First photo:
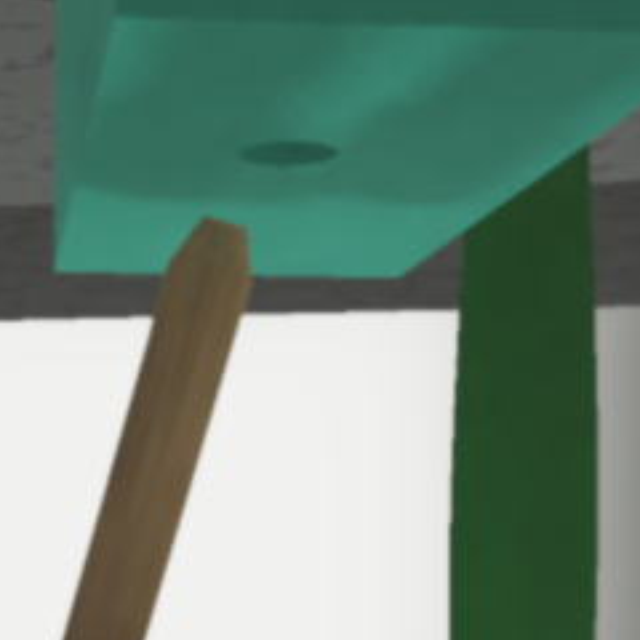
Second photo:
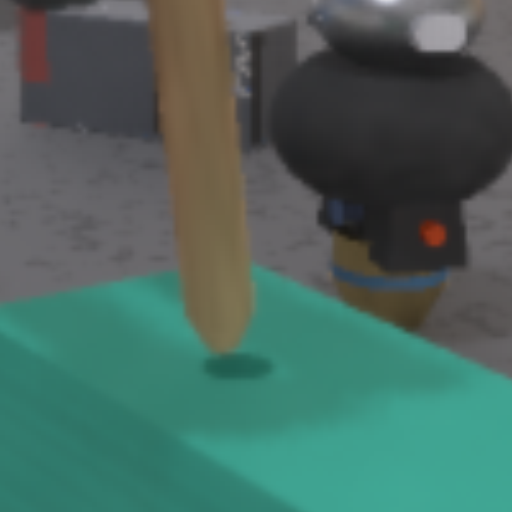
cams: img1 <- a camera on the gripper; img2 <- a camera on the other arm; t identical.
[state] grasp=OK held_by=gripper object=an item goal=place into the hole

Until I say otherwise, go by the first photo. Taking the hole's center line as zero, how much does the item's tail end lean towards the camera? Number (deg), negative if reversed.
-10

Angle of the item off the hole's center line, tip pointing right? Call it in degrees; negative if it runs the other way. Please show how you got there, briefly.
Tip at [225, 221]
30 mm back along its center line: [112, 609]
If it were straight, that would be at [221, 633]
The difference has a component of 112.6 px left
At about 13.31 px/mm, that's 112.6 / 13.31 = 8.5 mm
Its tail end leans asin(8.5 / 30) = 16° that way, so its tip points right
=> 16

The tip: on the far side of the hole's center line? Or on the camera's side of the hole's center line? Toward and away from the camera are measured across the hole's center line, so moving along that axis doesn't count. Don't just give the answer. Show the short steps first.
The first photo: tip at [225, 221], hole at [287, 154]
The second photo: tip at [222, 342], hole at [237, 366]
Let g be the gap along the axis, d the offset away from the first photo's camera, and s the offset to the right in the first photo
s ≈ -4.4 mm
In the first photo it looks 4.7 mm out along the axis: 0.97 g + 0.24 d = 4.7
In the second photo it looks -1.4 mm across the axis (right is positive): 0.69 d + 0.72 s = -1.4
Solving: g = 4.2 mm, d = 2.6 mm
=> Far side
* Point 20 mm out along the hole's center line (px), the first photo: [284, 437]
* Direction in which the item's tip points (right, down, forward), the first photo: [0.27, -0.94, -0.22]
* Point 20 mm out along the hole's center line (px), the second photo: [239, 162]
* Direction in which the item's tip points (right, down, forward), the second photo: [0.15, 0.77, 0.62]
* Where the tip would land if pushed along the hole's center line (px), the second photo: [222, 384]
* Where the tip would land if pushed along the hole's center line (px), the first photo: [225, 163]
